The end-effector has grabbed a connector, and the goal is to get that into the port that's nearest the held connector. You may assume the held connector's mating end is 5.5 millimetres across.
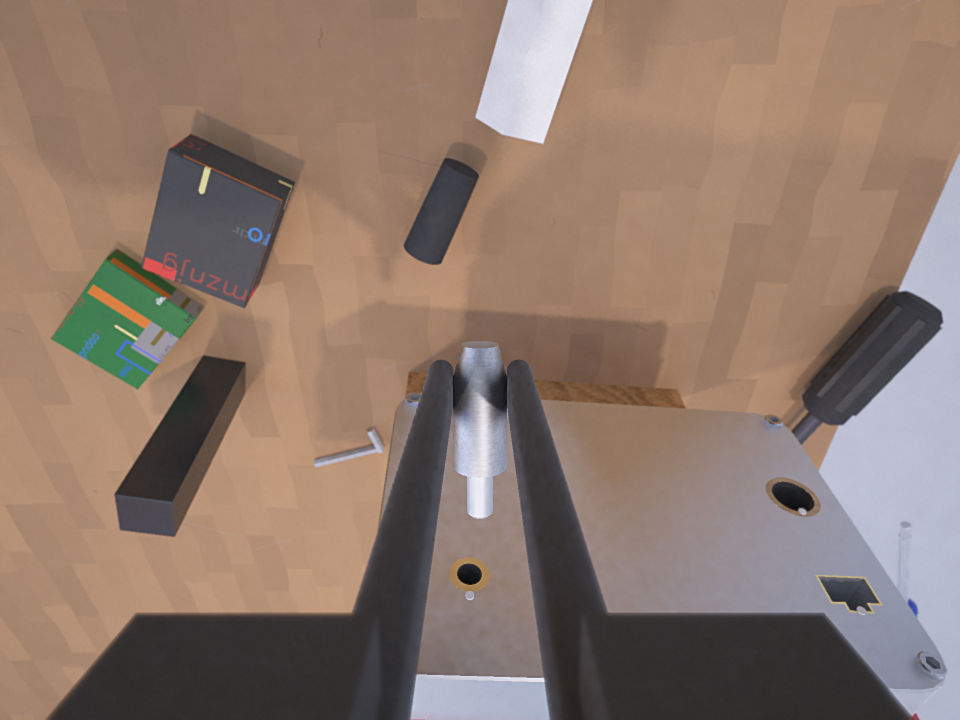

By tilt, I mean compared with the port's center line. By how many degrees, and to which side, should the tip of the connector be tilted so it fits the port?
7° to the left
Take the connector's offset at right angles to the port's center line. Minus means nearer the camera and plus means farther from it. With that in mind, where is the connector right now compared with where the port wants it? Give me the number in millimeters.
-0.7 mm
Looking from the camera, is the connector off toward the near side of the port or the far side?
Near side
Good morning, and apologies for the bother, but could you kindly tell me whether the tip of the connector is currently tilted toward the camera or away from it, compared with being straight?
Toward
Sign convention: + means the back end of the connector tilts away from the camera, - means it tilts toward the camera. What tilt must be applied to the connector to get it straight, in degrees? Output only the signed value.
-20
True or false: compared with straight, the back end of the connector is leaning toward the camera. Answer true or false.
false
